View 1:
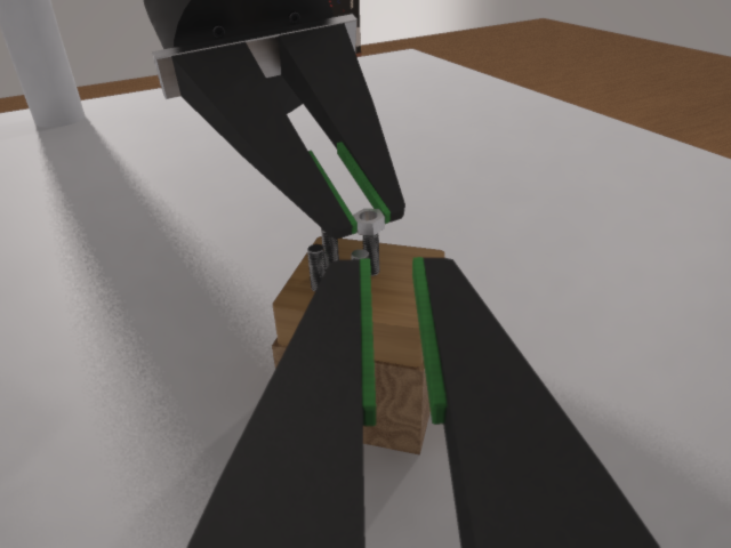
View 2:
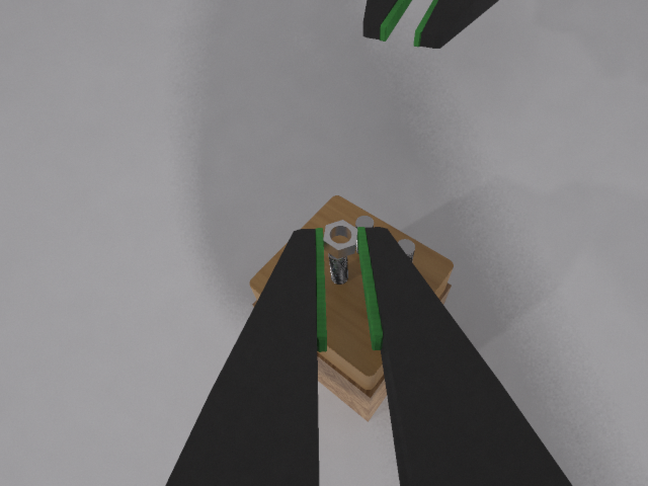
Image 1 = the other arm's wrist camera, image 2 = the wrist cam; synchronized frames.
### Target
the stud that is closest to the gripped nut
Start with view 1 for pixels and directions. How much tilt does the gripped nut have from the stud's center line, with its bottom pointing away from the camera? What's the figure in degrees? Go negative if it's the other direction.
3
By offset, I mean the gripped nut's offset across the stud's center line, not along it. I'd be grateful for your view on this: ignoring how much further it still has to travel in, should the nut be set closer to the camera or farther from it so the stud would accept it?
farther
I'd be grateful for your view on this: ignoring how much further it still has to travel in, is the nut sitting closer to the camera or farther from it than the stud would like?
closer
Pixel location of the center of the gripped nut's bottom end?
(369, 228)
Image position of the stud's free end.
(370, 233)
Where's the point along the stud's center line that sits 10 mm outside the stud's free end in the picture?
(369, 207)
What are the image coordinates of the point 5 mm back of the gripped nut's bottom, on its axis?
(368, 215)
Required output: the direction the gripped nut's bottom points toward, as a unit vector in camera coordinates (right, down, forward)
[0.09, 0.79, 0.60]
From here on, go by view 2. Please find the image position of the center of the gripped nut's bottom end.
(340, 244)
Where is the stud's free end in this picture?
(337, 252)
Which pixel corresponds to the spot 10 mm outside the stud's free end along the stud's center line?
(336, 233)
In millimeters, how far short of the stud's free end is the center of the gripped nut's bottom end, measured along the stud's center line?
3 mm
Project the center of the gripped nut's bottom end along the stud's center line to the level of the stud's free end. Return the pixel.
(340, 248)
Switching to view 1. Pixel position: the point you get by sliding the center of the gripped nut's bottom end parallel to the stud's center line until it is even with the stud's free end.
(369, 234)
